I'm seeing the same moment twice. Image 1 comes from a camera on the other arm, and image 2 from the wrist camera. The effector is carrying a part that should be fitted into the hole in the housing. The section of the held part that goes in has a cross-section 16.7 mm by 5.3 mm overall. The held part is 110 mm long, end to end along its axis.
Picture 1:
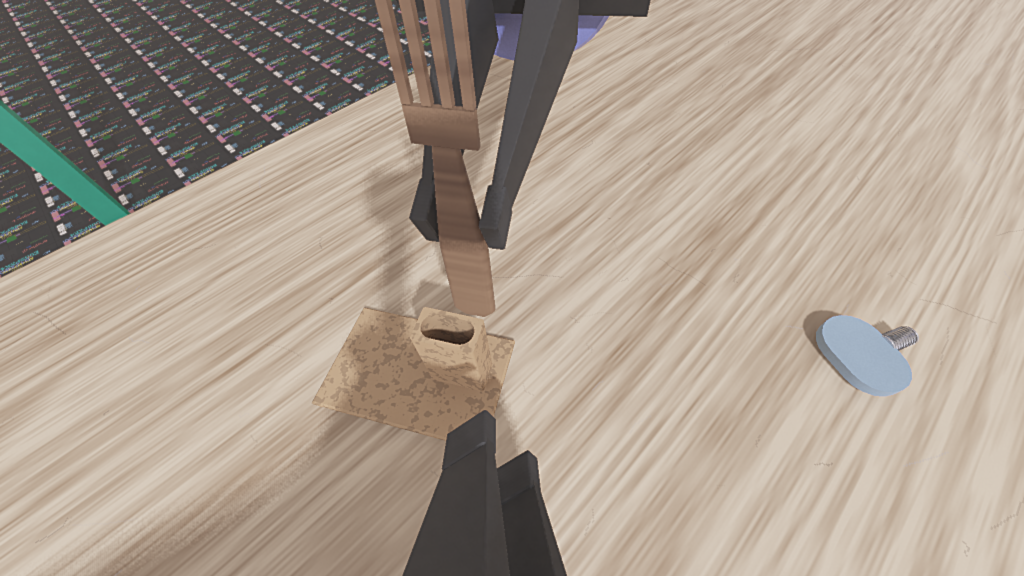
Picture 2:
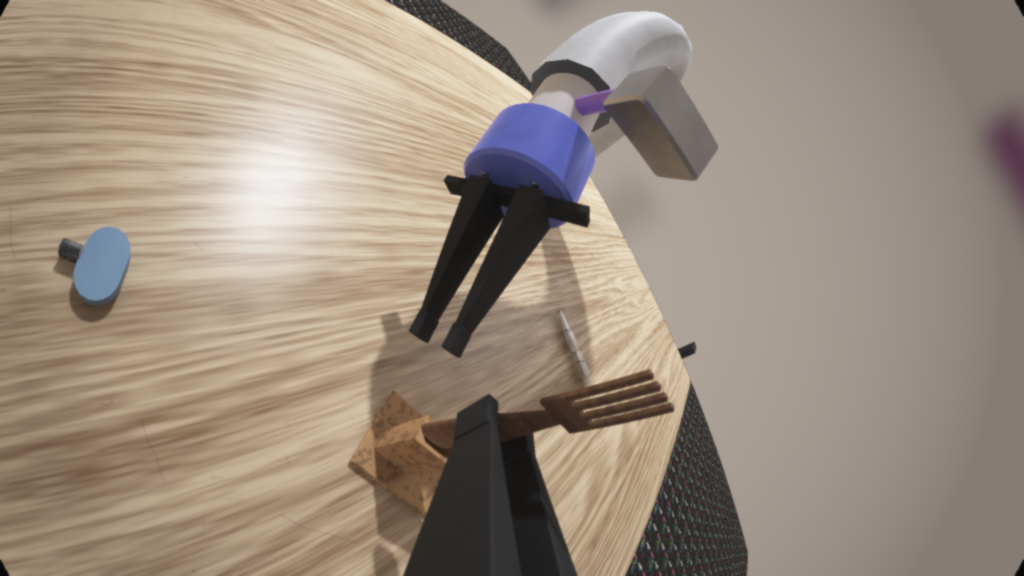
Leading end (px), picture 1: [475, 312]
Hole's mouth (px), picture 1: [447, 329]
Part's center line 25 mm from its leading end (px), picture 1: [467, 269]
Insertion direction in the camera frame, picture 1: [0.04, 0.56, 0.82]
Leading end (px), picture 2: [429, 436]
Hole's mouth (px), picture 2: [440, 442]
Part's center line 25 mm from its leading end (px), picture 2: [463, 432]
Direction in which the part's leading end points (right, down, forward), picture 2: [-0.73, 0.37, 0.57]
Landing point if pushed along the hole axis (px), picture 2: [419, 438]
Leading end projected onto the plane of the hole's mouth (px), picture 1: [478, 322]

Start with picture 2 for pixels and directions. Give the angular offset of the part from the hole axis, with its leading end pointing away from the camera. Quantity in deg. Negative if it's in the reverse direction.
3

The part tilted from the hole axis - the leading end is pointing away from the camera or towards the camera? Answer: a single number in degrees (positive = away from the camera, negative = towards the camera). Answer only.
3

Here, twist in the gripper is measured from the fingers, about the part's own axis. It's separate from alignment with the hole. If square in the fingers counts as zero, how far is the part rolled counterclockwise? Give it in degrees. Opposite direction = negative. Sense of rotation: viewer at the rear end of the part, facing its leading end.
-3

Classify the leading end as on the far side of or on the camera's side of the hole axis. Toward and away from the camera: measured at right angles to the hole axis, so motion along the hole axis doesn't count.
Camera's side

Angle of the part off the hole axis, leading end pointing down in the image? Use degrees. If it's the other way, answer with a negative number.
-5

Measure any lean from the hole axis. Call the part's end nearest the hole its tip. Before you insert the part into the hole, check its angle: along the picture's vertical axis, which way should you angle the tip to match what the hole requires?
Down

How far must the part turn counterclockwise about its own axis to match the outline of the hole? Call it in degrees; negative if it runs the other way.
0

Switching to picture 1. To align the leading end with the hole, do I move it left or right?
Left

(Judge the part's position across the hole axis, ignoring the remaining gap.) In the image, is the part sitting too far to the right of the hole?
Yes
